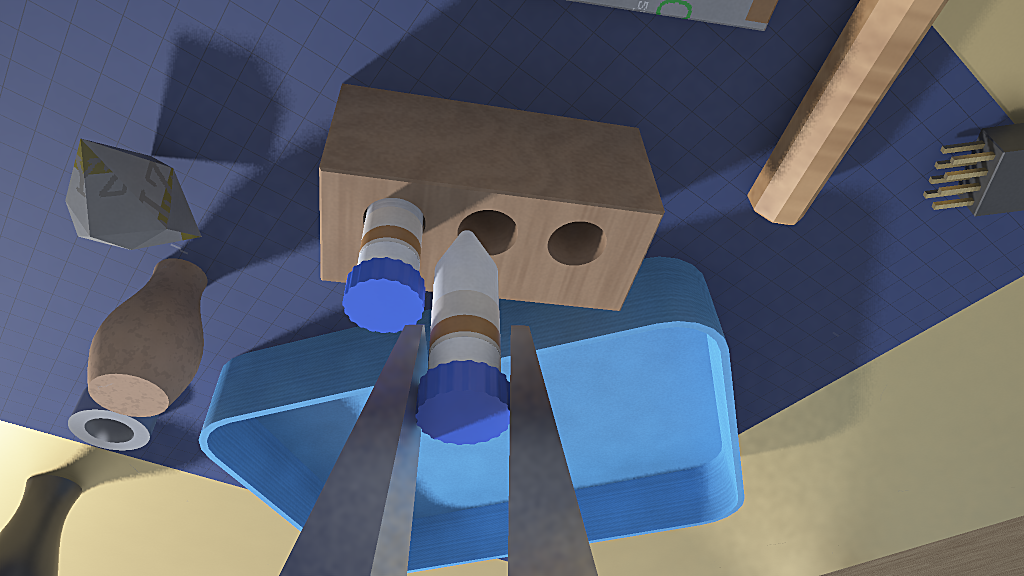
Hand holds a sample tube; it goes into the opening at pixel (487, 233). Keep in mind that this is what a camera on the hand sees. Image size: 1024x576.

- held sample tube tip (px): (466, 236)
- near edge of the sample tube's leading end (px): (466, 230)
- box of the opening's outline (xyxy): [457, 209, 517, 255]
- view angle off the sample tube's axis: 41°
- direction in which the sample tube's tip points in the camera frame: [-0.04, -0.71, 0.71]
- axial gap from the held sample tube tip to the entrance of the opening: 9 mm
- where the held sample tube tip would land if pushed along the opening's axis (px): (467, 210)
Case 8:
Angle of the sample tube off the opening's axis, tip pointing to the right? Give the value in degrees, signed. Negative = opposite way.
0
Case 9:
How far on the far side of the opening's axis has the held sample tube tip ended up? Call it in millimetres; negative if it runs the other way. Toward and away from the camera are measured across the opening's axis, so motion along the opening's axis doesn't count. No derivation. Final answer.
-7
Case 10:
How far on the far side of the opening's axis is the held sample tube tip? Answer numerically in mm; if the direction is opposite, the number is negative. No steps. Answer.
-7
